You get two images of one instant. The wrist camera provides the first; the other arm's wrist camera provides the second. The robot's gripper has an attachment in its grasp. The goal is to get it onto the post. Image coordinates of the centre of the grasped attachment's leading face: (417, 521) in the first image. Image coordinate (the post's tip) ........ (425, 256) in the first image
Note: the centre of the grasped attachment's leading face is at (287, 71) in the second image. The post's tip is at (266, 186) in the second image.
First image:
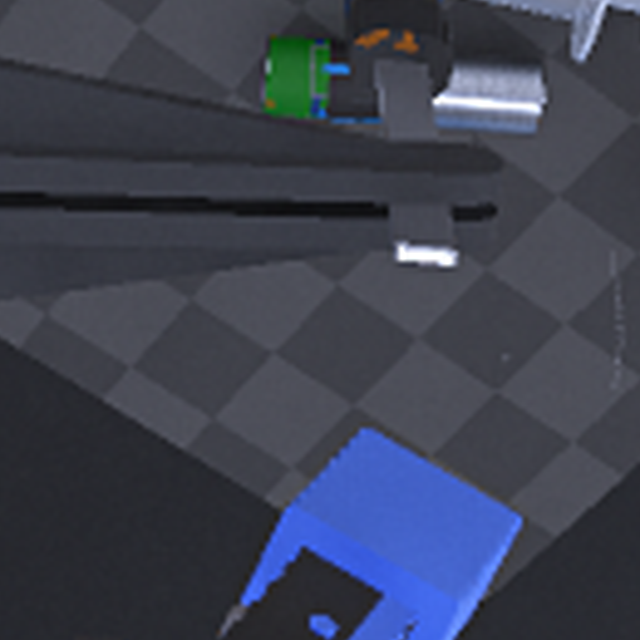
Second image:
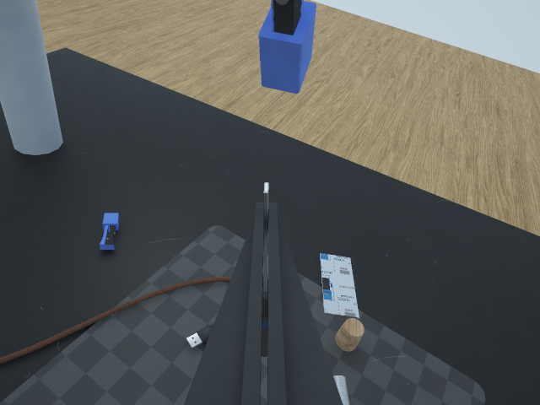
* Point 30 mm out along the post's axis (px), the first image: (439, 370)
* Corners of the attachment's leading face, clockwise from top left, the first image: (364, 423), (525, 516), (470, 617), (314, 525)
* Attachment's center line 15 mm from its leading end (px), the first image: (363, 586)
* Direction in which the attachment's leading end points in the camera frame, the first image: [0.38, -0.43, 0.82]
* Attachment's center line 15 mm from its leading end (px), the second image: (287, 32)
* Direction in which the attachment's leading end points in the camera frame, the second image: [0.02, 0.45, 0.89]
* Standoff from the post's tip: 50 mm
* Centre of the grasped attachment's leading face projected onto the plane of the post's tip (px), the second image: (282, 190)
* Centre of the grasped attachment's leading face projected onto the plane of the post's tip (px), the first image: (397, 308)

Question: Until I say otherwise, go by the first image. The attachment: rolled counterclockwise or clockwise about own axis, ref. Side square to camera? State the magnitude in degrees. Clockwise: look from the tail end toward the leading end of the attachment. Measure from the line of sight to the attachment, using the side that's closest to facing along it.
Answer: 11 deg counterclockwise

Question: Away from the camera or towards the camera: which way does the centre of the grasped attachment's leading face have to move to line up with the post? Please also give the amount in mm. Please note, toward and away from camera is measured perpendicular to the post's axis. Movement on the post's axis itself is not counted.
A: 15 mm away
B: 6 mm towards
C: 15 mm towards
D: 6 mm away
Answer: B

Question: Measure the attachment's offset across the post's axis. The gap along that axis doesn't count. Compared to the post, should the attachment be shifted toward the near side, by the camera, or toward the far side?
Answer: Toward the near side, 6 mm.

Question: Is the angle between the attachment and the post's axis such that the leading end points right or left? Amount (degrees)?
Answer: 21 deg right

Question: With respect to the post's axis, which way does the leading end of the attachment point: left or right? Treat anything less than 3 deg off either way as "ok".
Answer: Right

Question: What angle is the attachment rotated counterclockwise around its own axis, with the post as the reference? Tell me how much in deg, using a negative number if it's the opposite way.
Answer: -16

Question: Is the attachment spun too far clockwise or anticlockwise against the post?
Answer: clockwise

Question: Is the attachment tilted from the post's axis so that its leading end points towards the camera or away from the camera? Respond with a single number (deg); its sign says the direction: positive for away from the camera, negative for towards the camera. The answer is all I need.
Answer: 7

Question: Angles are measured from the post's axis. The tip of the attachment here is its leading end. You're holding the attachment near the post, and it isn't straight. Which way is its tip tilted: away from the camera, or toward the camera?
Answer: away

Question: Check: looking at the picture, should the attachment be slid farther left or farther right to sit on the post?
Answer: Farther right
